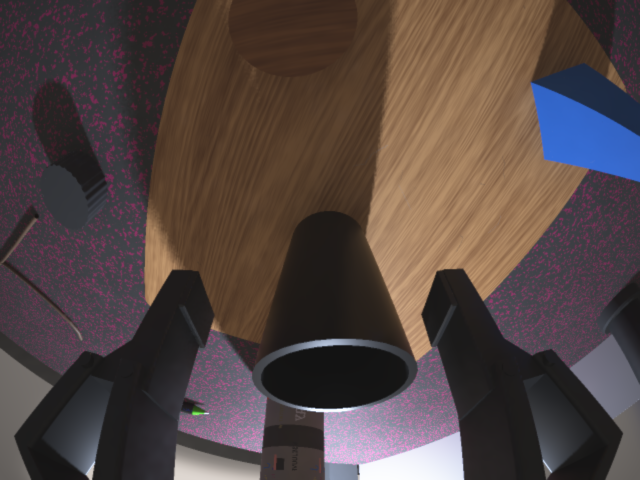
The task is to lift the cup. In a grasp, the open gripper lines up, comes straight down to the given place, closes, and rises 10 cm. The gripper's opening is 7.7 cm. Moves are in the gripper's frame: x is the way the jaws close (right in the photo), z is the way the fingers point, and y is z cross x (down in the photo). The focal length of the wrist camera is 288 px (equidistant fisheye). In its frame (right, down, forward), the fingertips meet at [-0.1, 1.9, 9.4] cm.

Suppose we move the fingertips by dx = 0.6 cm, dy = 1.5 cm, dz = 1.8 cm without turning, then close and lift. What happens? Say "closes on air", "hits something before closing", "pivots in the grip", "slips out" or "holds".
holds

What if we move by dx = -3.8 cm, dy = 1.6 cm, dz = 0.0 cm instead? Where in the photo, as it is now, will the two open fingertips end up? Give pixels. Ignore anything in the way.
[139, 315] and [319, 325]

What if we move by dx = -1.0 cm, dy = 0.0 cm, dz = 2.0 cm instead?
[198, 258] and [390, 258]

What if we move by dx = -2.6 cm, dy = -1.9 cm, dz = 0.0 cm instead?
[127, 251] and [359, 252]

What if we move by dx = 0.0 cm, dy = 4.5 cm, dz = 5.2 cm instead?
[251, 283] and [384, 283]
